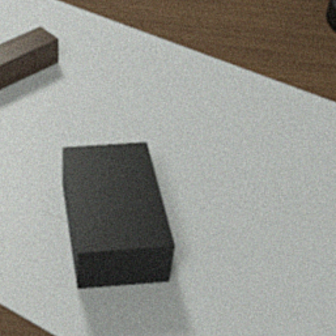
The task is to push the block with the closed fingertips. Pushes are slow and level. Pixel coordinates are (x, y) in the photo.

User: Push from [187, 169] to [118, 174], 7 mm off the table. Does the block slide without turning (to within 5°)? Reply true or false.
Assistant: false
